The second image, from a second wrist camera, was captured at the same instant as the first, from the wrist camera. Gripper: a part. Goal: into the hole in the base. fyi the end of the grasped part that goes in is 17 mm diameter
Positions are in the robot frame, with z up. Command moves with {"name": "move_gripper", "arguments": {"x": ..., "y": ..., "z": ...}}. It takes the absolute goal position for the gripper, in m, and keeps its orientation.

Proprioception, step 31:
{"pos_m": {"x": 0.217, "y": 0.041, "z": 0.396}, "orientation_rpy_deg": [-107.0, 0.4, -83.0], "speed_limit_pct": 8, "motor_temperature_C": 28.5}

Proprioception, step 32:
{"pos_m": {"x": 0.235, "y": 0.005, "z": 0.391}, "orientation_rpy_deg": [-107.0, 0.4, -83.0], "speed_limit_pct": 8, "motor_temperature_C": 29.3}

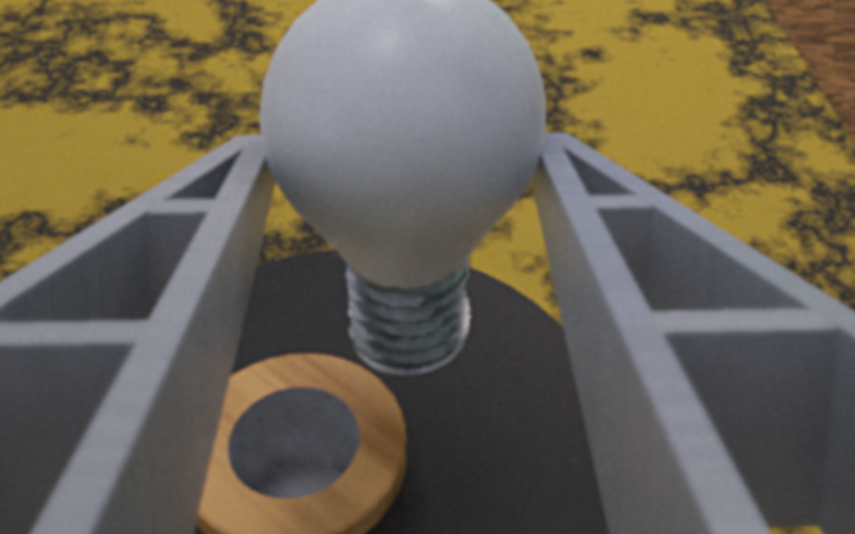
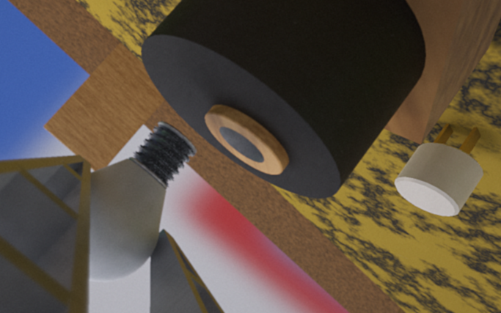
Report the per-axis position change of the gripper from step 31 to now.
{"x": 0.018, "y": -0.036, "z": -0.005}
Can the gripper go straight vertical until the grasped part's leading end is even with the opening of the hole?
{"name": "move_gripper", "arguments": {"x": 0.235, "y": 0.005, "z": 0.381}}
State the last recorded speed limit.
8%
